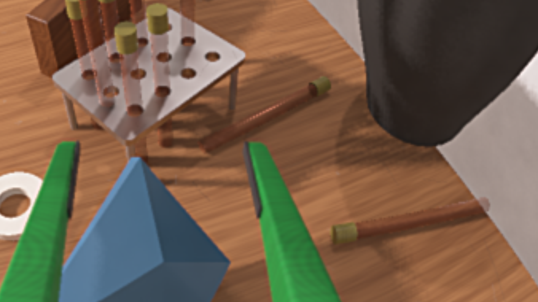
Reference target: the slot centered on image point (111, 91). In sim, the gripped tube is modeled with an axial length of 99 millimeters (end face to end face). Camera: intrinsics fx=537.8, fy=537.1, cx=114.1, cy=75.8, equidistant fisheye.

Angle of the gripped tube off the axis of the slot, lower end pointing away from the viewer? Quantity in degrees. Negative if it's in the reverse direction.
-0.8
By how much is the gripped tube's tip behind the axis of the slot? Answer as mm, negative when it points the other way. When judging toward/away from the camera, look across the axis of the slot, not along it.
-9.2
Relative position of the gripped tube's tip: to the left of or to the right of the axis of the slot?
left
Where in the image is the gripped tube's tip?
(108, 102)
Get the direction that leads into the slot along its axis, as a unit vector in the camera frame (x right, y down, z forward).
[0.11, 0.73, 0.68]
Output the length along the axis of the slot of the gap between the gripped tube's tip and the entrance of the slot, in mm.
1.7 mm
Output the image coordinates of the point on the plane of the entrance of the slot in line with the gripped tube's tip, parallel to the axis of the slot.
(108, 104)
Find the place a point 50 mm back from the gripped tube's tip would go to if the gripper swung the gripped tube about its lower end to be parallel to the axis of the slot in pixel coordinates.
(95, 28)
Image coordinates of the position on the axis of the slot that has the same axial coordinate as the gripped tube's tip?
(110, 89)
